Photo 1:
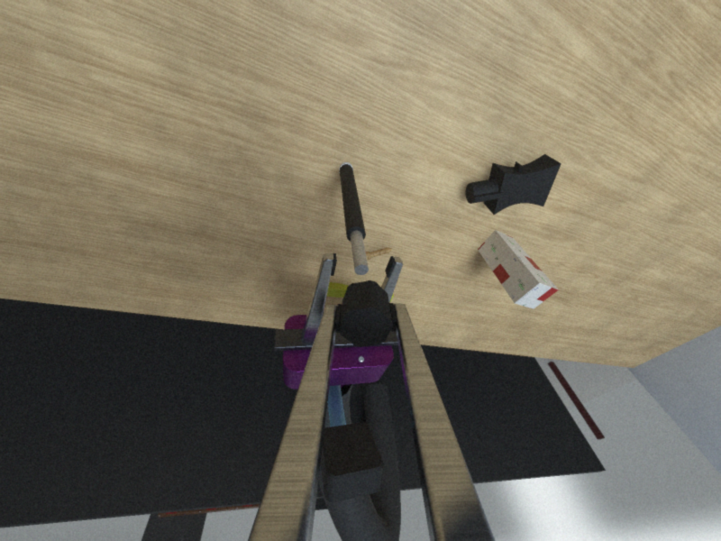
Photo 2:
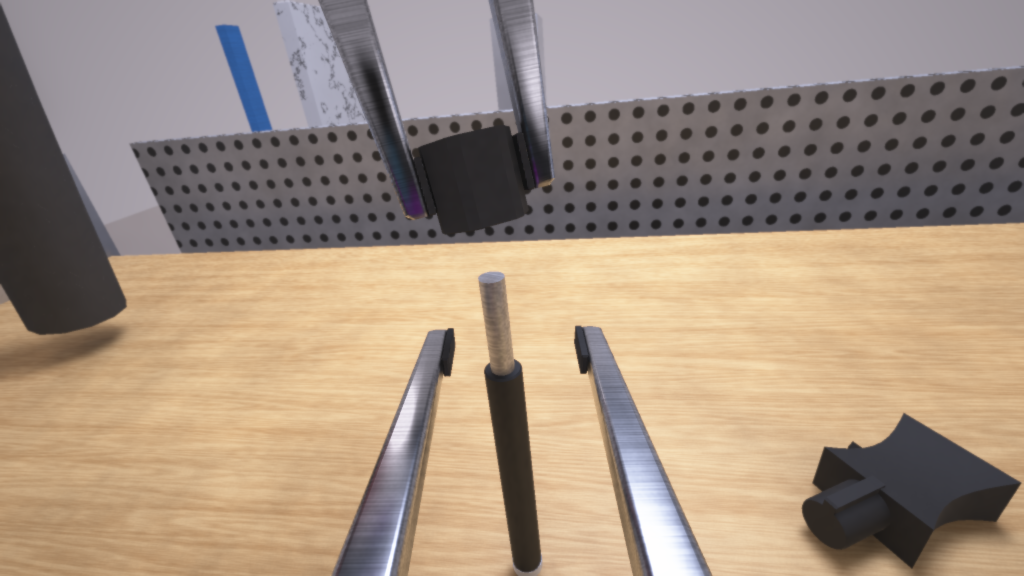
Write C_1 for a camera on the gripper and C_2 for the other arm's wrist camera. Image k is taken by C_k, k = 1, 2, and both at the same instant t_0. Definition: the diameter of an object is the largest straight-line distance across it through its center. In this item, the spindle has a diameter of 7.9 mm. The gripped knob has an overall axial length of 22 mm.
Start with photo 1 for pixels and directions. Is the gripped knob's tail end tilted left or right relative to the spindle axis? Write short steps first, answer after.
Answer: Leading end at (365, 299)
20 mm back along its center line: (365, 324)
If it were straight, that would be at (370, 331)
The difference has a component of 3.3 px left
At about 2.16 px/mm, that's 3.3 / 2.16 = 1.5 mm
Its tail end leans asin(1.5 / 20) = 4° that way, so its leading end points right
Answer: left
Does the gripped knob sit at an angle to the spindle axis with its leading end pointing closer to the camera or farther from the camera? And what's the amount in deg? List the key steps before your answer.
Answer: Leading end at (365, 299)
20 mm back along its center line: (365, 324)
If it were straight, that would be at (370, 331)
The difference has a component of 5.8 px closer to the camera
At about 1.24 px/mm, that's 5.8 / 1.24 = 4.7 mm
Its tail end leans asin(4.7 / 20) = 14° that way, so its leading end points farther from the camera
Answer: 14° farther
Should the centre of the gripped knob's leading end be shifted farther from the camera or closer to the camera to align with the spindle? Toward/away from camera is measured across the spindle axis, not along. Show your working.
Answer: Photo 1: leading end at (365, 299), spindle at (361, 270)
Photo 2: leading end at (486, 222), spindle at (491, 277)
Let g be the gap along the axis, d the offset away from photo 1's camera, and s the offset to the right in photo 1
s ≈ -0.4 mm
In photo 1 it looks 15.3 mm out along the axis: 0.68 g + 0.73 d = 15.3
In photo 2 it looks 14.6 mm out along the axis: 0.9 g - 0.42 d + 0.1 s = 14.6
Solving: g = 18.2 mm, d = 4.0 mm
Answer: closer
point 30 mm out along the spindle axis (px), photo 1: (368, 312)
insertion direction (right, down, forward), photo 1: [-0.11, -0.70, 0.71]
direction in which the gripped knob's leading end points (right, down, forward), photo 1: [-0.01, -0.53, 0.85]
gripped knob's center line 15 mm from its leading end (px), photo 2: (471, 165)
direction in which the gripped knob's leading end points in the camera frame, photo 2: [0.23, 0.94, 0.26]
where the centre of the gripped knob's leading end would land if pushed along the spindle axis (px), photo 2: (494, 282)
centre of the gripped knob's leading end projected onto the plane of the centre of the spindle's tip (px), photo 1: (361, 275)
